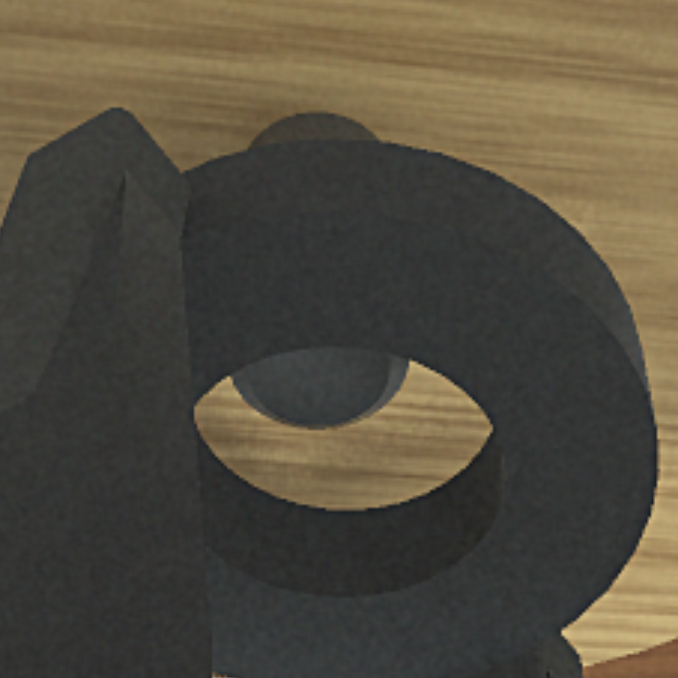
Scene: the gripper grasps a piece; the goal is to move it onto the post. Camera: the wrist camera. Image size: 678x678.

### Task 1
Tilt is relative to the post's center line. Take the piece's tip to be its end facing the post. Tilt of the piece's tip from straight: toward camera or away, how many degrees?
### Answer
Toward, 2°
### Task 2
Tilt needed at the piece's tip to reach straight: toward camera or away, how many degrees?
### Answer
Away, 2°
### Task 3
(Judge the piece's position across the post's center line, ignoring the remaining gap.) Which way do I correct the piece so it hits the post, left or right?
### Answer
left
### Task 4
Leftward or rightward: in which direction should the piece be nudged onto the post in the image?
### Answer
Leftward
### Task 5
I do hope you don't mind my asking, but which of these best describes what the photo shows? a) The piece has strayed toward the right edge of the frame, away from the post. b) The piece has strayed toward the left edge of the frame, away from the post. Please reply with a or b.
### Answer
a
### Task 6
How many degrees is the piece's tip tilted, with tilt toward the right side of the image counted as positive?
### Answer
3°
